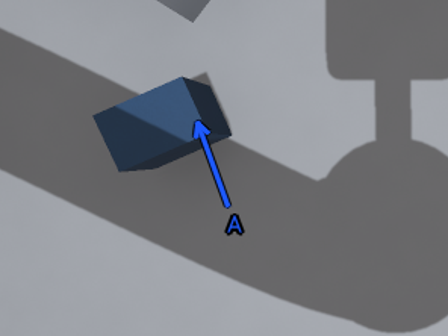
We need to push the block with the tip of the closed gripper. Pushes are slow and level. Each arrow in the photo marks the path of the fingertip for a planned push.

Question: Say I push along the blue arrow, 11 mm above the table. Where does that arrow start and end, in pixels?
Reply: From [227, 205] to [197, 123]

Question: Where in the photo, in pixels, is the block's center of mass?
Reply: [167, 126]

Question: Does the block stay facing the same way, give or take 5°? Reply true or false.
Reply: false
